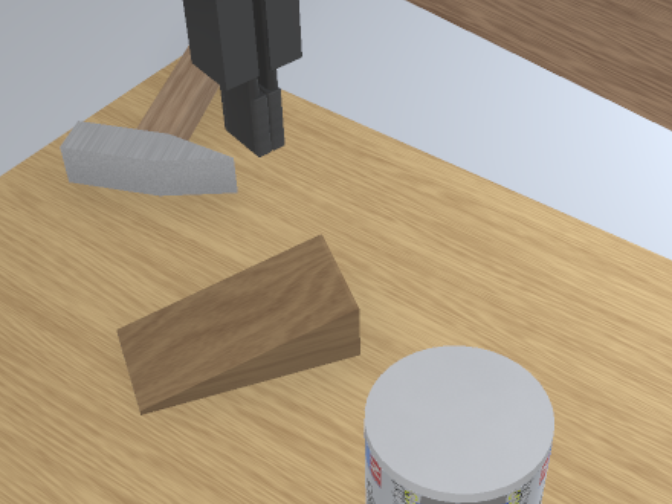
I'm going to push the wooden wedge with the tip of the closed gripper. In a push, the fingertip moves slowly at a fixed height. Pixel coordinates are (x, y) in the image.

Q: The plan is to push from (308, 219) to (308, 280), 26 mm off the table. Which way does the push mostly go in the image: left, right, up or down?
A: down

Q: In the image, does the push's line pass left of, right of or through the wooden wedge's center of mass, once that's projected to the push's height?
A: Right of it

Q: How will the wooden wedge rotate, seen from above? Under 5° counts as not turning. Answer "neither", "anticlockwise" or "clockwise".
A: clockwise
